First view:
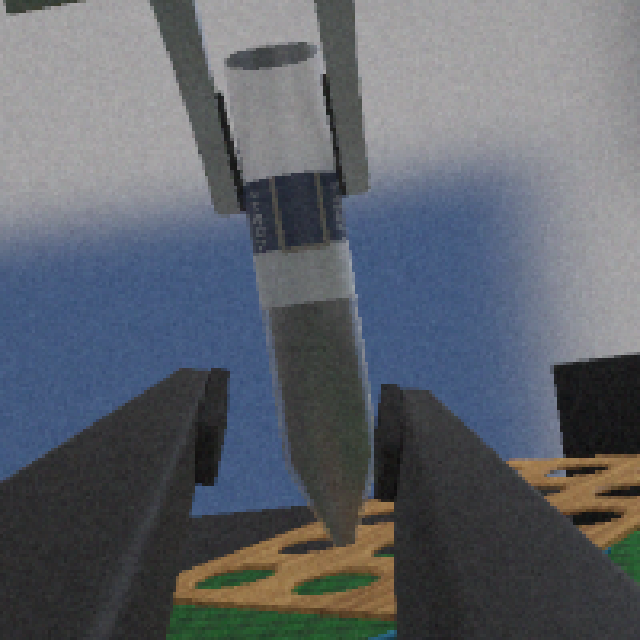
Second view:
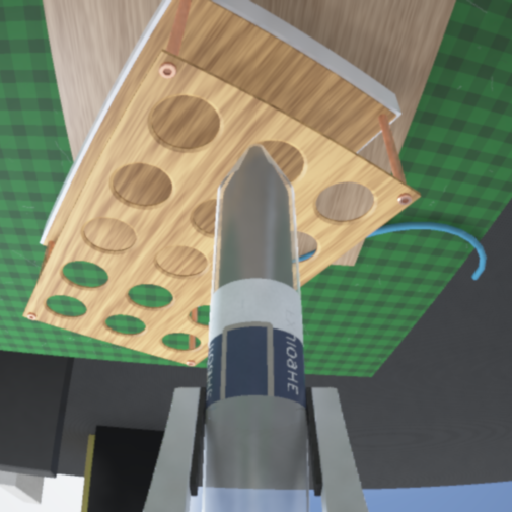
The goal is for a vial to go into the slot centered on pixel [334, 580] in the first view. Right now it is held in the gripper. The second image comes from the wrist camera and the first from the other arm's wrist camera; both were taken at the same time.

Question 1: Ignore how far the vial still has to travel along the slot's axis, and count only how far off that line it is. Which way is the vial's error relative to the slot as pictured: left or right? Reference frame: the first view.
Right

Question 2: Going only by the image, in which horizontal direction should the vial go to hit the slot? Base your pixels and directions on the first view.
Leftward

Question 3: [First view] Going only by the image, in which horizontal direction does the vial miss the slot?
Rightward

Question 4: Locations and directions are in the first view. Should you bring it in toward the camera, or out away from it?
Out away from it
